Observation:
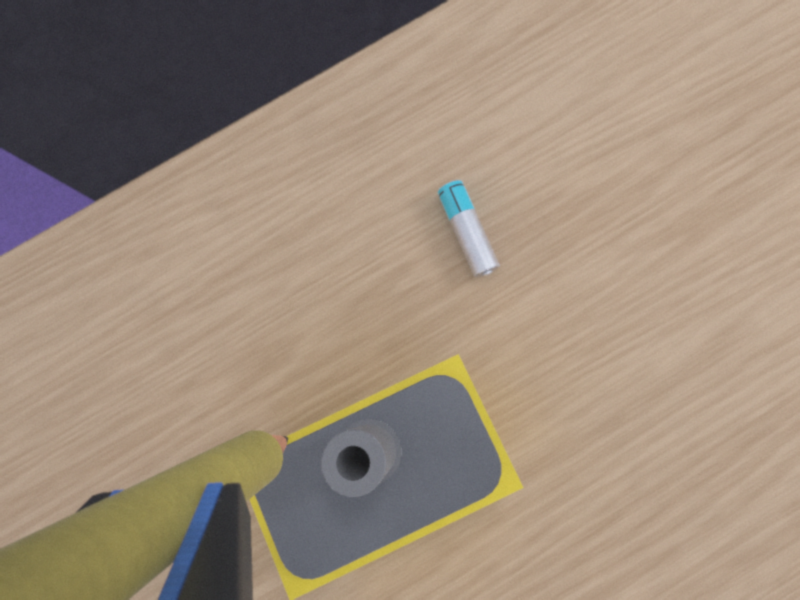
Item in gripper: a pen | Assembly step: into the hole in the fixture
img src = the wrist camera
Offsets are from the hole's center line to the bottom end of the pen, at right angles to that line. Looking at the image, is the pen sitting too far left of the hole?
Yes
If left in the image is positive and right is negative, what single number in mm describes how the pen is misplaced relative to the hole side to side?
+7 mm
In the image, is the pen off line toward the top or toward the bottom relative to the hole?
Toward the top
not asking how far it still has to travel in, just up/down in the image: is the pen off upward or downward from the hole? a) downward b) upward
b
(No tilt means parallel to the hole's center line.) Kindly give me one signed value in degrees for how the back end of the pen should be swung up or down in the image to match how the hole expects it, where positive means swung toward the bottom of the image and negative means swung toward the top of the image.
-6°
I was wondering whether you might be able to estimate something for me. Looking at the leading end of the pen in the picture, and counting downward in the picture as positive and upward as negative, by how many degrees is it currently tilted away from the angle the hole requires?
-6°
